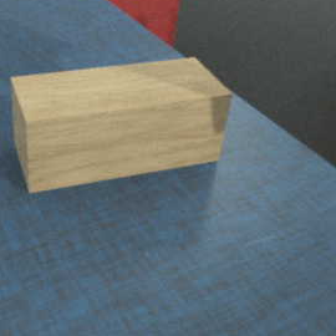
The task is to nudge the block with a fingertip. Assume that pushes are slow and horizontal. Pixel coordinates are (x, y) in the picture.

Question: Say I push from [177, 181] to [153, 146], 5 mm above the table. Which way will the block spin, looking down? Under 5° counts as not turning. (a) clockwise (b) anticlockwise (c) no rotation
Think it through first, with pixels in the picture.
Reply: In the picture, it goes mostly up.
The center of mass is at [118, 120]. Projected to the push's height, it's at [115, 147].
The push's line passes right of the center of mass.
Pushing up, right of the center of mass, turns it counterclockwise.
Answer: b
